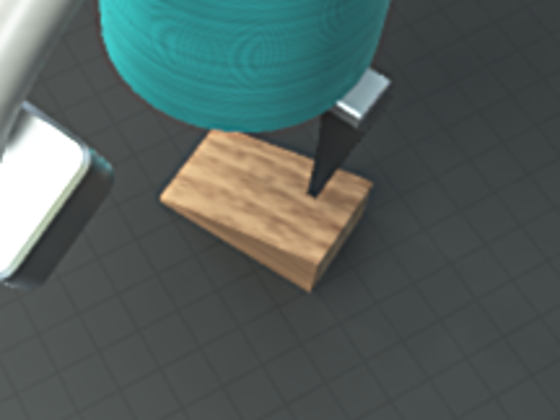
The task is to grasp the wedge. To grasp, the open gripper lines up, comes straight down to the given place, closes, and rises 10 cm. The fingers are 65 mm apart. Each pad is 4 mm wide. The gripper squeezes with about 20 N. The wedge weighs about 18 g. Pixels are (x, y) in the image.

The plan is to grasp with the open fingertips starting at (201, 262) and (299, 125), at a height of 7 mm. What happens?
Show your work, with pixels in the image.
Way in: clear.
The fingers overlap it by 6 mm from their tips.
Width at the pads: 35 mm
Once gripped, the pads press on it head-on.
Weight: about 18 g
Center of mass: (282, 208), 12 mm horizontally from the middle of where it's gripped
The pads can hold that.
Answer: It's held firmly, and lifts cleanly.
